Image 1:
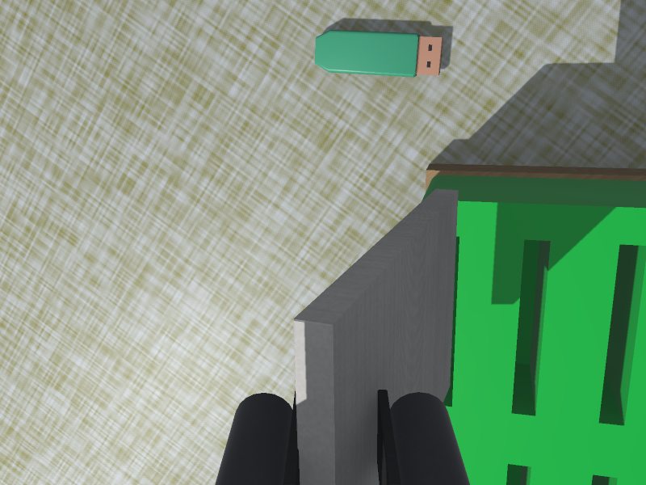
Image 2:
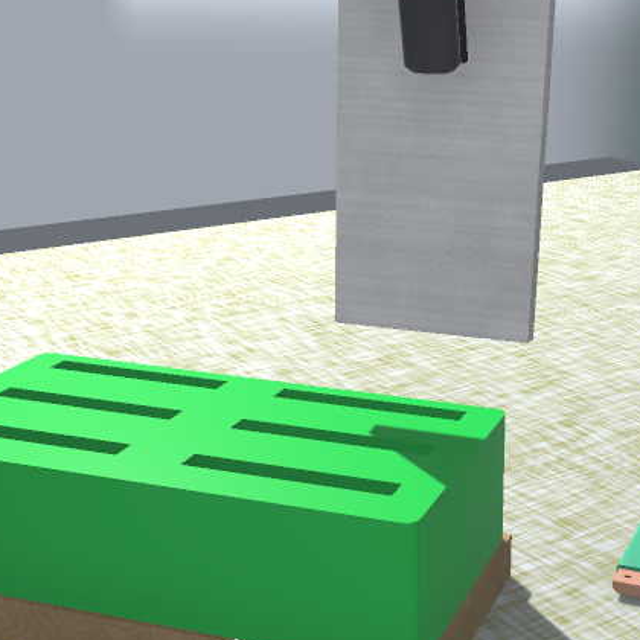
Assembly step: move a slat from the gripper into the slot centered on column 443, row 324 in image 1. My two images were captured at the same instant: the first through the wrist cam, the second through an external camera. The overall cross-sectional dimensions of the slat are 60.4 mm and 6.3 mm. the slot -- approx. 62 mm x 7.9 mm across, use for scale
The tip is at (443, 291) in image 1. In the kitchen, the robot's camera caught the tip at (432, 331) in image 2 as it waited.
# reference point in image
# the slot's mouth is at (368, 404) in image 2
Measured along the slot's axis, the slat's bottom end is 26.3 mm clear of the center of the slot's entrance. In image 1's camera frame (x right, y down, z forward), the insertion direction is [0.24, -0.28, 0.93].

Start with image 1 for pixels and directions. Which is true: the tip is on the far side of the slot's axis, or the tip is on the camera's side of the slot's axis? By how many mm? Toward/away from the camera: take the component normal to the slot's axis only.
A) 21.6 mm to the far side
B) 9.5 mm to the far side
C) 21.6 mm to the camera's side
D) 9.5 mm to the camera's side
C
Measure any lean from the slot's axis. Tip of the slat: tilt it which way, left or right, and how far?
8° to the left
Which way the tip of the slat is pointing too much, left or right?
It points too much to the right.
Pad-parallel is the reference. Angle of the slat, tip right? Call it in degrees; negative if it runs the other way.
20
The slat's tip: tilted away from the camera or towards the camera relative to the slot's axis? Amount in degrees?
towards, 1°
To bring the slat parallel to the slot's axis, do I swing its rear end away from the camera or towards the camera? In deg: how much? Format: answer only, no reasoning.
towards, 1°
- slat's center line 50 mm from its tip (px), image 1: (397, 366)
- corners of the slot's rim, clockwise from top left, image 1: (434, 235), (459, 236), (452, 406), (429, 404)
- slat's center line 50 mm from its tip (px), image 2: (439, 156)
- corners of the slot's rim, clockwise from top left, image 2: (272, 396), (284, 388), (466, 411), (458, 420)
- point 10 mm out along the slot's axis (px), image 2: (367, 373)
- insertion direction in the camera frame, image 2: [-0.02, 0.90, 0.44]
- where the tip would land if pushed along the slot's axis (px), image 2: (433, 413)
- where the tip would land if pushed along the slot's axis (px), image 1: (448, 263)
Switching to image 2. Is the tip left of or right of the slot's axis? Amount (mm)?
right, 19.9 mm
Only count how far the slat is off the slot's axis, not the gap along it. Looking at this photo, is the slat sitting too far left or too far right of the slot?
It's sitting too far right.
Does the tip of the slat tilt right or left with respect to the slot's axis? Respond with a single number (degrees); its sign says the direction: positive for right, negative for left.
-3
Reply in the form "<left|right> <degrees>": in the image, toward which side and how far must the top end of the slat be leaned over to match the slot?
left 3
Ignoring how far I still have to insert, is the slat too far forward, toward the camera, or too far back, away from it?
It's too far forward.
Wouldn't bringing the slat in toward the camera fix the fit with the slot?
No
